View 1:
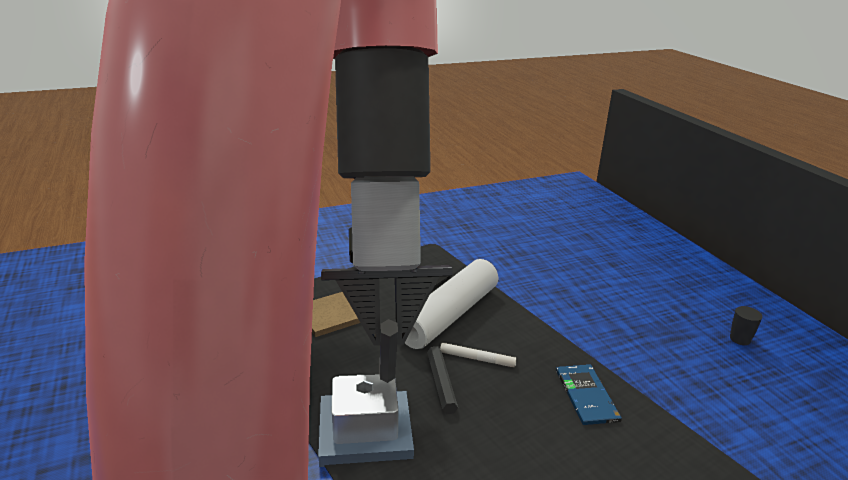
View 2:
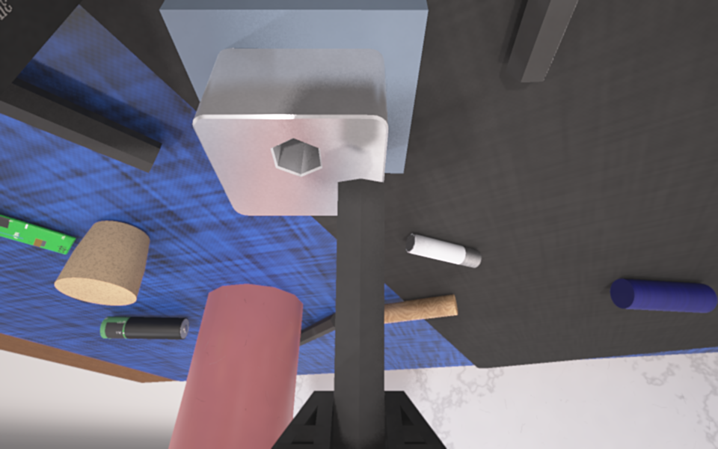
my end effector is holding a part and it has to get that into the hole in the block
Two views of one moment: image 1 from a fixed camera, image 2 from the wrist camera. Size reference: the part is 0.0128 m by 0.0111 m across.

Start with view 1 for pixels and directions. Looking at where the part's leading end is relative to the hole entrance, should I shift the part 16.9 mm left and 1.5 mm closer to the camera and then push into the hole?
No. Swing the part's rear end 24.4° farther from the camera, pivoting on its tip. Then make that move, and slide it straight in.
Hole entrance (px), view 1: (364, 387)
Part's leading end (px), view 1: (387, 374)
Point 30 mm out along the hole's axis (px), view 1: (363, 355)
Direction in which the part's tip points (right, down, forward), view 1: [-0.07, 0.60, 0.80]
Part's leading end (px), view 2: (361, 185)
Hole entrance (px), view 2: (297, 158)
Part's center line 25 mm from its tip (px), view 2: (360, 288)
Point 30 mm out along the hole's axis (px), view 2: (283, 258)
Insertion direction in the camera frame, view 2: [0.00, -0.84, 0.55]
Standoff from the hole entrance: 9.9 mm
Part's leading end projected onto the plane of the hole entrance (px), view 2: (361, 156)
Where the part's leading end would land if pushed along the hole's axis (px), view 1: (387, 385)
